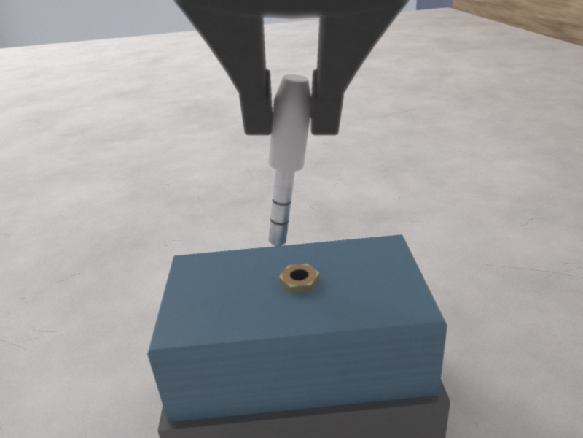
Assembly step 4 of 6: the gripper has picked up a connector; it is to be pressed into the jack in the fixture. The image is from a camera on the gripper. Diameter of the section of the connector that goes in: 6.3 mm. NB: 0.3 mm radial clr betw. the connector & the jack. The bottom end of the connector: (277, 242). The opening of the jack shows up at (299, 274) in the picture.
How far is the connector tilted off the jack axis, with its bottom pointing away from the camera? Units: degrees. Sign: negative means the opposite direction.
1

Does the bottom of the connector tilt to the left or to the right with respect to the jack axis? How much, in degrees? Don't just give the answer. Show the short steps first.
Bottom at (277, 242)
50 mm back along its center line: (292, 102)
If it were straight, that would be at (262, 101)
The difference has a component of 29.8 px to the right
At about 3.37 px/mm, that's 29.8 / 3.37 = 8.8 mm
Its top leans asin(8.8 / 50) = 10° that way, so its bottom points to the left
Answer: 10° left

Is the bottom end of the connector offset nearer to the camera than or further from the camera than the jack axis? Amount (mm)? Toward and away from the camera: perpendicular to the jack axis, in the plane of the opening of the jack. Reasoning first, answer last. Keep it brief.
Bottom at (277, 242), jack at (299, 274)
Gap along the axis ≈ 12.0 mm
Pushed straight in, it lands at (279, 270)
Its miss has a component of 6.3 px further from the camera
Scale that way ≈ 1.67 px/mm
Offset = 6.3 / 1.67 = 3.8 mm
Answer: 3.8 mm further

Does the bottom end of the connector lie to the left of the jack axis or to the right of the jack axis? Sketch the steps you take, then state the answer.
Bottom at (277, 242), jack at (299, 274)
Gap along the axis ≈ 12.0 mm
Pushed straight in, it lands at (279, 270)
Its miss has a component of 18.8 px to the left
Scale that way ≈ 2.79 px/mm
Offset = 18.8 / 2.79 = 6.7 mm
Answer: Left

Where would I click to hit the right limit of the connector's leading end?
(283, 242)

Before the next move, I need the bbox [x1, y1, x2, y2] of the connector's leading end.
[270, 238, 283, 246]

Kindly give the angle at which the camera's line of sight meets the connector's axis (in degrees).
56
